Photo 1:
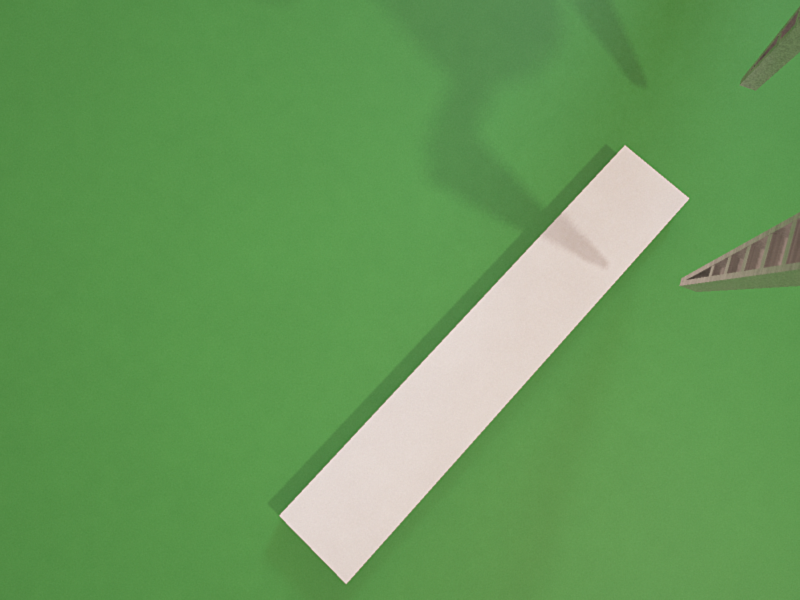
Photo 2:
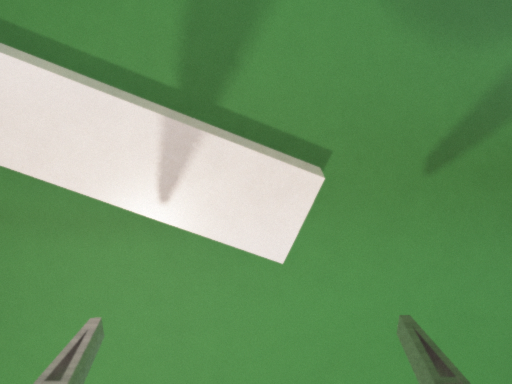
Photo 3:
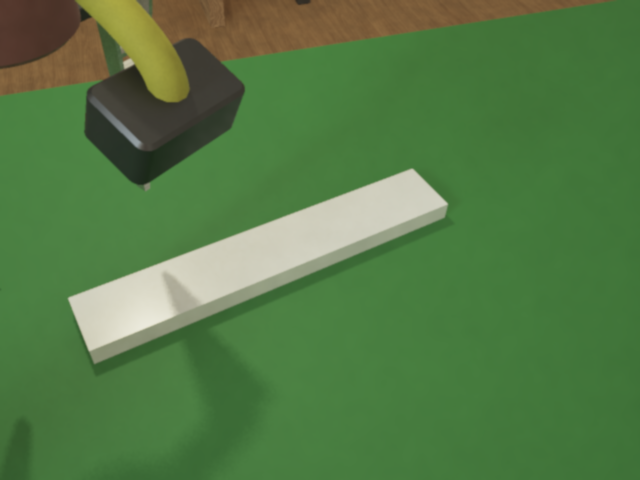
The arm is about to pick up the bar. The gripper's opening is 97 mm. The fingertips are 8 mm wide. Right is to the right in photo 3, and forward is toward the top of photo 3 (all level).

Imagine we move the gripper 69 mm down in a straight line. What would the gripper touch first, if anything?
The table
